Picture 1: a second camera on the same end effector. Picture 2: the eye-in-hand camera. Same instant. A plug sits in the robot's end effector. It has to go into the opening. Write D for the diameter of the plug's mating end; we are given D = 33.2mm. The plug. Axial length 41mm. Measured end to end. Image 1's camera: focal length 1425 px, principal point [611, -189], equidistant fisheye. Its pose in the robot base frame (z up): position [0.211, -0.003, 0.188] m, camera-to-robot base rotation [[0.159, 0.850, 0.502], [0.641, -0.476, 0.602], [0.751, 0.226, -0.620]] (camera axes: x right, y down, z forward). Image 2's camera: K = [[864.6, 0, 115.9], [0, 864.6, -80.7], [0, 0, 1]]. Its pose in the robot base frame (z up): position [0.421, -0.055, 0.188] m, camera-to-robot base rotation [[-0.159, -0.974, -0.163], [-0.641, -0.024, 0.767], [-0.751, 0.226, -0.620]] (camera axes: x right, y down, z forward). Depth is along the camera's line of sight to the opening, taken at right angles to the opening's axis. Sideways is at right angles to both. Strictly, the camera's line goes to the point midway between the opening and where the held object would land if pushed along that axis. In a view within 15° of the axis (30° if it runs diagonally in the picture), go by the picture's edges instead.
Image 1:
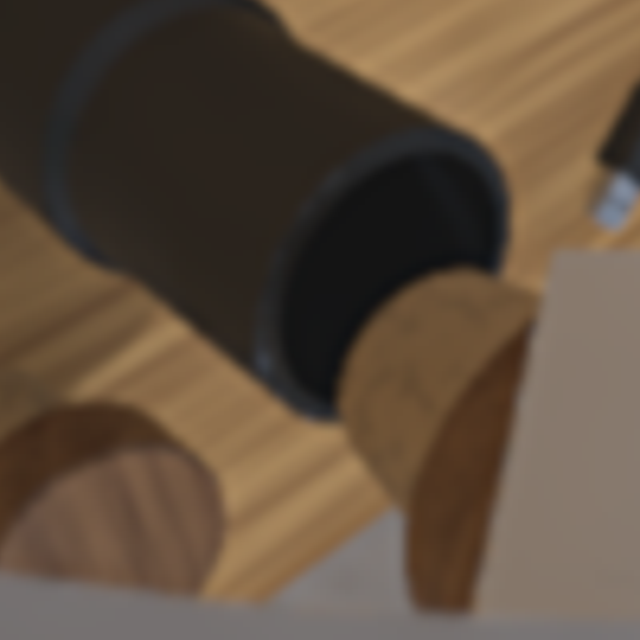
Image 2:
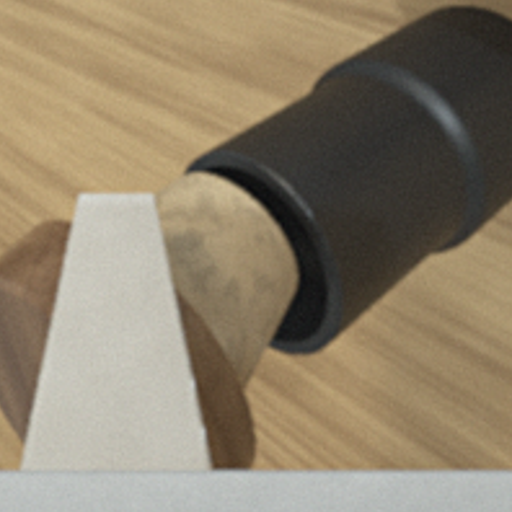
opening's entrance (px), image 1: [395, 282]
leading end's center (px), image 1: [439, 378]
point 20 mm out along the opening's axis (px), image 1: [519, 362]
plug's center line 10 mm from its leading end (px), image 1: [492, 414]
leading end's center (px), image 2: [229, 239]
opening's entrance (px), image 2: [251, 253]
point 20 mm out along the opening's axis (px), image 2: [174, 308]
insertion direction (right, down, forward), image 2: [0.75, -0.23, 0.62]
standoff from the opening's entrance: 8 mm
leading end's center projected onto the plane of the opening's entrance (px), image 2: [260, 218]
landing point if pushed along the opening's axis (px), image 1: [391, 345]

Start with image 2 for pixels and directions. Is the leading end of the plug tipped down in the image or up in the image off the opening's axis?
up

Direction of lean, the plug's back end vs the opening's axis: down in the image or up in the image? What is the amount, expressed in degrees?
down, 11 degrees

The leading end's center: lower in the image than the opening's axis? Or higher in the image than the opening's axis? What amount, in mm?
higher, 4 mm

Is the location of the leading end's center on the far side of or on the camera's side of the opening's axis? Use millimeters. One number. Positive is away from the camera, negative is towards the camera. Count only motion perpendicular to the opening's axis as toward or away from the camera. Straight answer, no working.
-8

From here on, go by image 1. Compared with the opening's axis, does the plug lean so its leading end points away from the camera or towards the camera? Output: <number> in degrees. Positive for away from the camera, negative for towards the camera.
11
